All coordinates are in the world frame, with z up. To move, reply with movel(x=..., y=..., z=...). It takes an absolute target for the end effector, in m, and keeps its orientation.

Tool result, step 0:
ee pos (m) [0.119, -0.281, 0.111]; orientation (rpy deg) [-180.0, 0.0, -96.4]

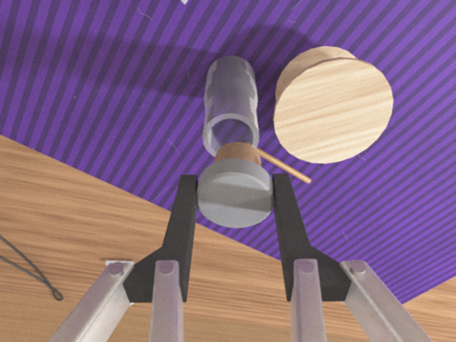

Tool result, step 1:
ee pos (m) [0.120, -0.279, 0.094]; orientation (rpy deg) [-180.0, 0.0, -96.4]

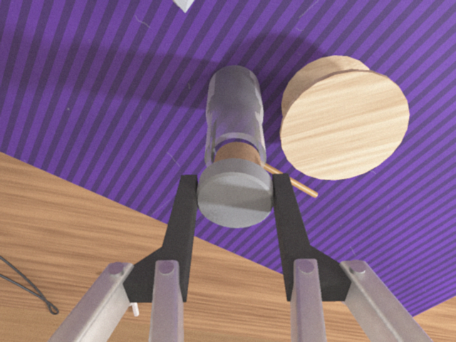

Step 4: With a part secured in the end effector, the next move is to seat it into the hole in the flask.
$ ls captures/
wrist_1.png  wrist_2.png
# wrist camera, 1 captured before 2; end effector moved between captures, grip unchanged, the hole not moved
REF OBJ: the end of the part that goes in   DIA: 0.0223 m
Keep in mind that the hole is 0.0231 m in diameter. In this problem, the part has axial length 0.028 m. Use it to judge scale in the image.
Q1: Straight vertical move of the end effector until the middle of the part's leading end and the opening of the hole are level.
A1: movel(x=0.120, y=-0.279, z=0.092)
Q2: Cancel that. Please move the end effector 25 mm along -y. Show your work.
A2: Now at [0.120, -0.279, 0.094]
Move by [0.000, -0.025, 0.000]
x: 0.120 + 0.000 = 0.120
y: -0.279 - 0.025 = -0.304
z: 0.094 + 0.000 = 0.094
So: movel(x=0.120, y=-0.304, z=0.094)
